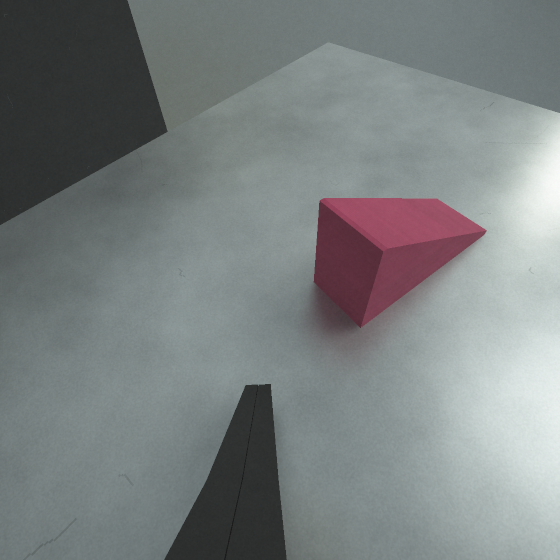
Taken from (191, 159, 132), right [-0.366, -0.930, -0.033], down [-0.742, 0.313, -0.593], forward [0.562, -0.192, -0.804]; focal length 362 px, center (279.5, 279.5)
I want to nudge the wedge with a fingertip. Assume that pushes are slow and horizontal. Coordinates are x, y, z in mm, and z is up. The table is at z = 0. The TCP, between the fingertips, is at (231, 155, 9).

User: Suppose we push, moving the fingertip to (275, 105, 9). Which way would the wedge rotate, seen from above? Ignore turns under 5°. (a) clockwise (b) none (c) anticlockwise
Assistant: a
